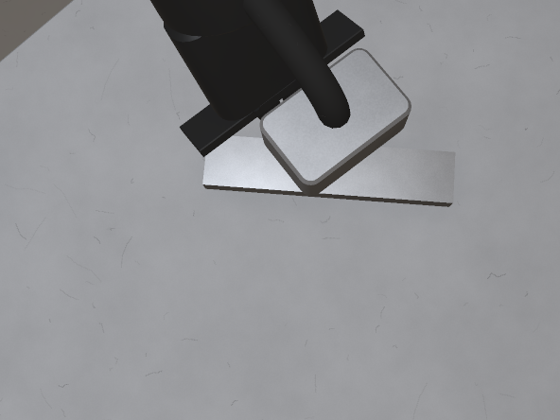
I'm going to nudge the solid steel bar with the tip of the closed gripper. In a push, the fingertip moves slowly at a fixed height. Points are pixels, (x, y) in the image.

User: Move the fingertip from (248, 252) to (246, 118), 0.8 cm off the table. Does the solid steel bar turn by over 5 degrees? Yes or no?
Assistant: Yes
